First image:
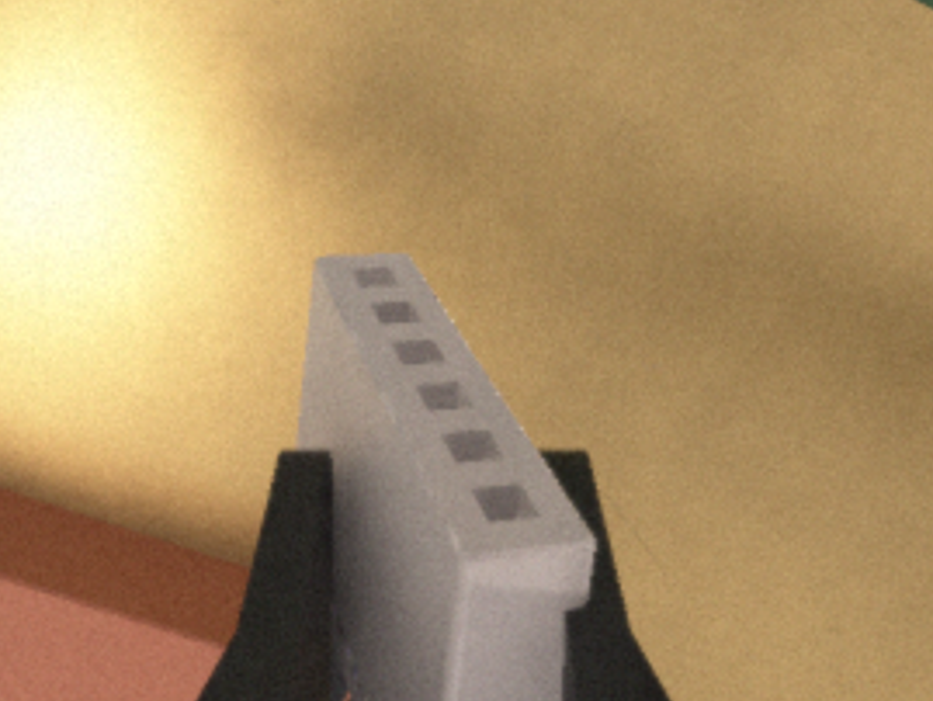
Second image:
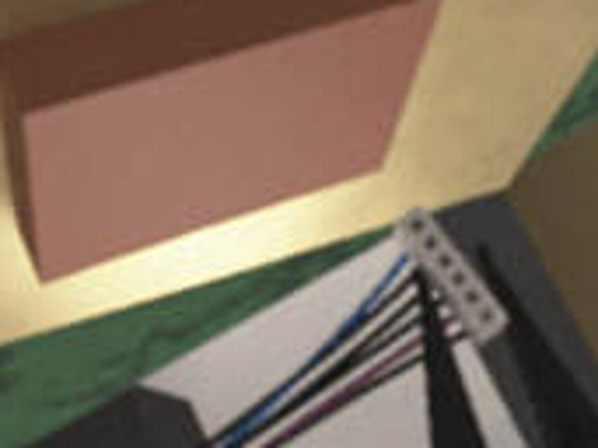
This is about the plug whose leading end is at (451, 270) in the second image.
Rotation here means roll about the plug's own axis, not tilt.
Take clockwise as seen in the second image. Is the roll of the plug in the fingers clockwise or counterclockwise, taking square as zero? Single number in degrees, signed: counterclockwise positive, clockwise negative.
+18
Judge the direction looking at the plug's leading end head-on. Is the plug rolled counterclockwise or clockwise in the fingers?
Counterclockwise
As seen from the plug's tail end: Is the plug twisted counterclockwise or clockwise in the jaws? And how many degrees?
18 deg clockwise
